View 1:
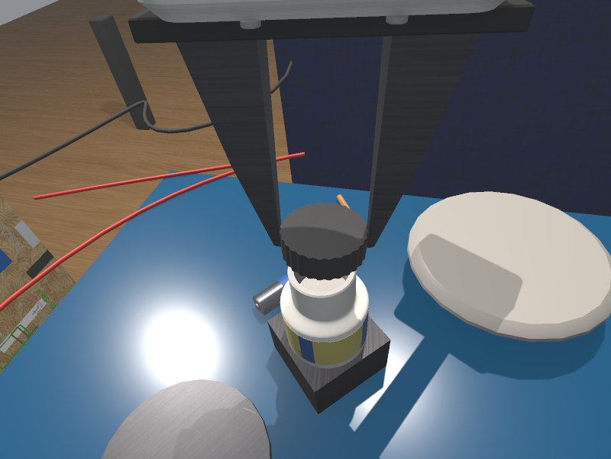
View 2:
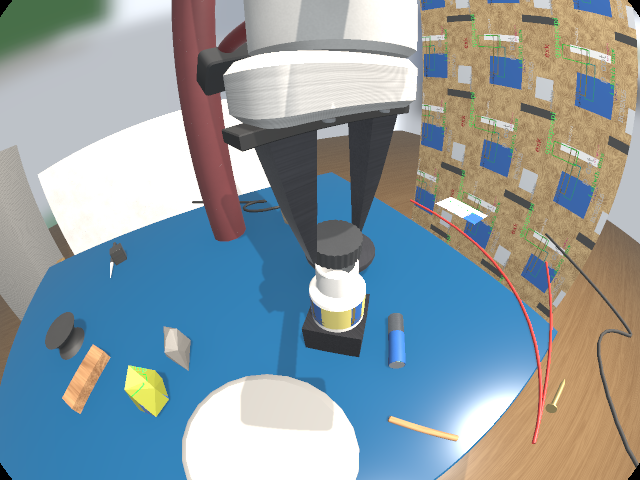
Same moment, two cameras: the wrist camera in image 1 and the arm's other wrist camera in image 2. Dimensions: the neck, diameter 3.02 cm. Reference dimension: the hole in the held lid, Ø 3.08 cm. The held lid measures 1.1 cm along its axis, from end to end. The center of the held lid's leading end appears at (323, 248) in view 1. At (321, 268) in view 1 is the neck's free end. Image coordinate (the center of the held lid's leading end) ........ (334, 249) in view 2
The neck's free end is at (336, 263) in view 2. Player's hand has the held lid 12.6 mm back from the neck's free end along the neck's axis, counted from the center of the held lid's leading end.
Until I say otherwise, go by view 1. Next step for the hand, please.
Swing the held lid's top 3° left and 5° towards the camera, pivoting on its leading end. Move the held lid 1.5 mm left. Then slide it straight on.
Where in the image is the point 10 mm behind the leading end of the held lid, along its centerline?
(323, 230)
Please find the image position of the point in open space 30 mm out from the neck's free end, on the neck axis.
(317, 218)
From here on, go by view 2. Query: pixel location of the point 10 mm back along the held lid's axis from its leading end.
(334, 237)
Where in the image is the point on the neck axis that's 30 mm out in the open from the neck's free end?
(335, 225)
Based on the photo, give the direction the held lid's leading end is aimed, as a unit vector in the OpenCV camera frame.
[0.04, 0.76, 0.65]
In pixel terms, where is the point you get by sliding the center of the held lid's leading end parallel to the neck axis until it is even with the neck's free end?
(335, 264)
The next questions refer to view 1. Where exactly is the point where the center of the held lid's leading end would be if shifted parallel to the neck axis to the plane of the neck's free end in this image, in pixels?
(325, 268)
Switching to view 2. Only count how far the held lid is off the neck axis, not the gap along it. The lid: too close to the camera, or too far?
Too close
